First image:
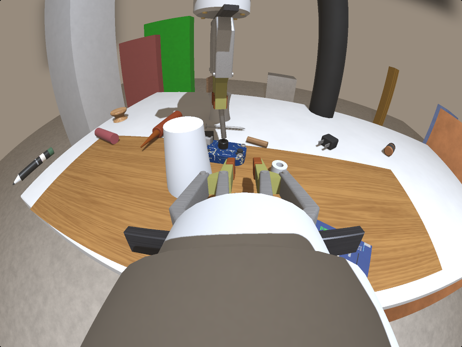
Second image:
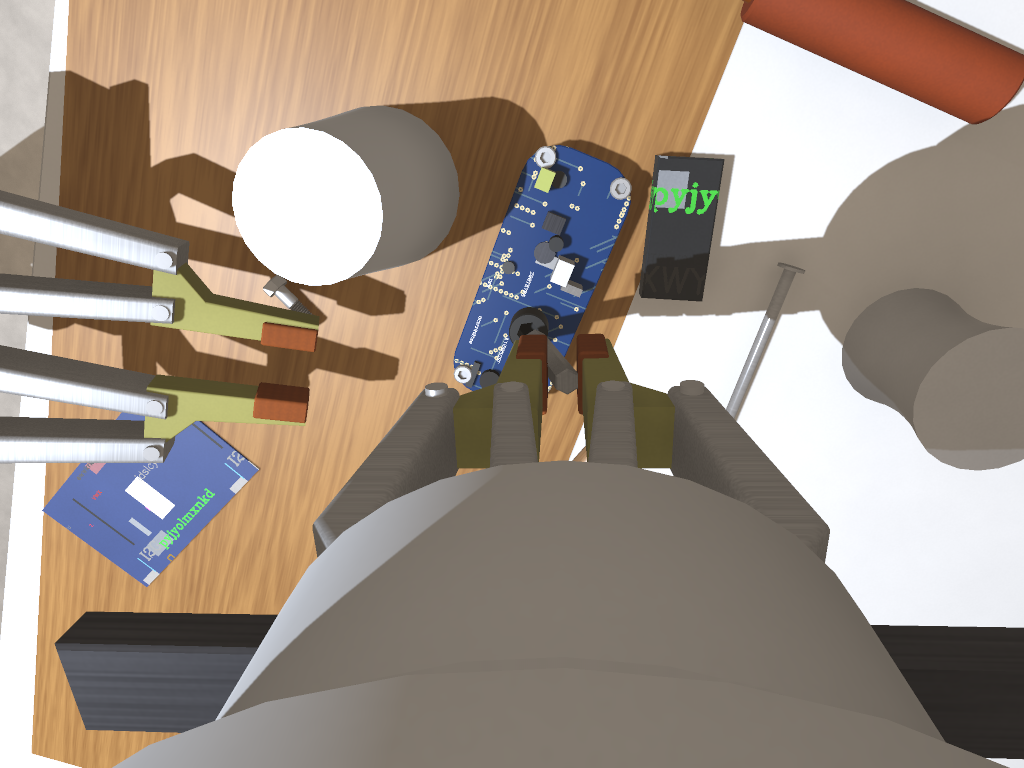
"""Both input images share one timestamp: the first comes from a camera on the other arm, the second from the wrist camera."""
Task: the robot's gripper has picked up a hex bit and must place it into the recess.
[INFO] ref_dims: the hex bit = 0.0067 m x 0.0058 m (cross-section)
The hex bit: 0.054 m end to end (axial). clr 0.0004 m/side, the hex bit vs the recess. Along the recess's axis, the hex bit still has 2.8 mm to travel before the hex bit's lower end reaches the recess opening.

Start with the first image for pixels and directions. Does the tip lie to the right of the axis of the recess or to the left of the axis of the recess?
right
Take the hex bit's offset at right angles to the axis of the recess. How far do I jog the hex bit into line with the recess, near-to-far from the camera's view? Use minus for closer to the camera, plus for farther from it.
-2.6 mm
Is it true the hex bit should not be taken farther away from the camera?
Yes
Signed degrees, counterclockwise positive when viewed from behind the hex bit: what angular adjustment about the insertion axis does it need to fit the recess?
-23
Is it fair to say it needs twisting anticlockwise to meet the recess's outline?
No
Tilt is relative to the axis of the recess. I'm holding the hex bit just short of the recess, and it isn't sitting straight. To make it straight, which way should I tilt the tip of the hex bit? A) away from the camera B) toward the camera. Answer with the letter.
A
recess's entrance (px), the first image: (223, 140)
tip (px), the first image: (224, 138)
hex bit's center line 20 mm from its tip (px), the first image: (222, 123)
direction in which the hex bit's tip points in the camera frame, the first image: [0.08, 0.86, 0.50]
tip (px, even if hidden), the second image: (535, 339)
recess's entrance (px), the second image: (528, 332)
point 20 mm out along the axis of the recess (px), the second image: (525, 351)
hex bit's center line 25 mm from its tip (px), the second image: (547, 355)
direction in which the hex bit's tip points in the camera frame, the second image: [-0.12, -0.27, 0.96]
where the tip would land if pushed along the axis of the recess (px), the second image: (535, 336)
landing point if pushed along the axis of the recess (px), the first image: (224, 140)
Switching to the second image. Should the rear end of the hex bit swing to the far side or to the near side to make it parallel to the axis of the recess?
far side
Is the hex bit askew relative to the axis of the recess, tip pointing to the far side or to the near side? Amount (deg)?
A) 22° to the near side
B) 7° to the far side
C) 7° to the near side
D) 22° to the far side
B
